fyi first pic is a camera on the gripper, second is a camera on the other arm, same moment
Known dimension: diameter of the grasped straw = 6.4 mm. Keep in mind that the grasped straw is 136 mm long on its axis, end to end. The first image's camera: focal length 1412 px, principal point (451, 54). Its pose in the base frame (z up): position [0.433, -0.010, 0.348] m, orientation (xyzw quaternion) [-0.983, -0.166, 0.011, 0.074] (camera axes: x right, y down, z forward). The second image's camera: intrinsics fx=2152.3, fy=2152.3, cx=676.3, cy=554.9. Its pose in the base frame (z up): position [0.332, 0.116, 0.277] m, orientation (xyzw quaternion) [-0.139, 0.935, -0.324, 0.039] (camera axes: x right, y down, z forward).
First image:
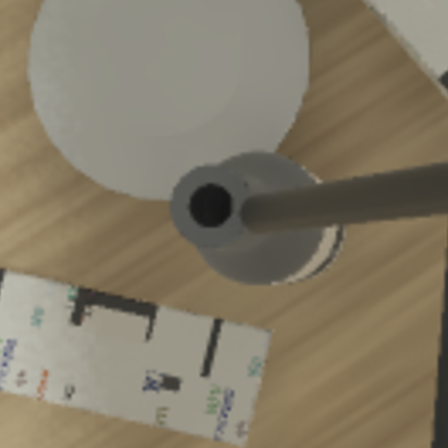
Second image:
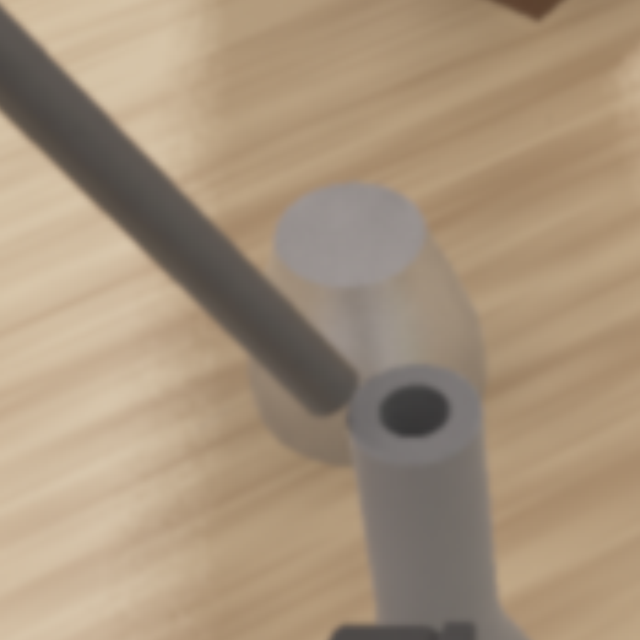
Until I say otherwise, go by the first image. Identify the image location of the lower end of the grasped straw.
(258, 213)

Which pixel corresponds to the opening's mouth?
(211, 205)

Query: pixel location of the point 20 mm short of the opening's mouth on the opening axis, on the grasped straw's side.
(188, 199)

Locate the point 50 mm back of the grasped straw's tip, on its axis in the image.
(398, 194)

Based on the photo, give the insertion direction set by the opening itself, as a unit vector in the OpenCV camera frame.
[0.00, 0.15, 0.99]

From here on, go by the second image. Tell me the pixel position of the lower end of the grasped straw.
(332, 391)

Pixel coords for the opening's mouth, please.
(414, 411)

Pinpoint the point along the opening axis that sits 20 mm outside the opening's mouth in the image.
(397, 262)

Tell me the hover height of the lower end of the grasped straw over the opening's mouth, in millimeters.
1.7 mm

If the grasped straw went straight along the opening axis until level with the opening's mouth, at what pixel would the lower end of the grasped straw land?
(334, 402)

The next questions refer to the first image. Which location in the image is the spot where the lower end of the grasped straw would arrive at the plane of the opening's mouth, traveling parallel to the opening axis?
(260, 214)

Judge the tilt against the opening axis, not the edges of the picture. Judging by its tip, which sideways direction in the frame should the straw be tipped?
Right

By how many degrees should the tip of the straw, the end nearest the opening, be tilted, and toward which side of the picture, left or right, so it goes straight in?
28° to the right

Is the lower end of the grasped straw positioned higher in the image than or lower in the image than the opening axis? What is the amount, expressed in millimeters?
lower, 1.4 mm

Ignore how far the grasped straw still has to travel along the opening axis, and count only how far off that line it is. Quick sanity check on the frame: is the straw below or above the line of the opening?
Below

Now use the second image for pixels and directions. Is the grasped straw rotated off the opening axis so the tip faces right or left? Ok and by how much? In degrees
right, 28°

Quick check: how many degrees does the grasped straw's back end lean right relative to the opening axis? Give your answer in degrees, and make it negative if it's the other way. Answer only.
-28

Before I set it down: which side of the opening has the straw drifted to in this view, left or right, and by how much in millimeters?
Left, 7.6 millimeters
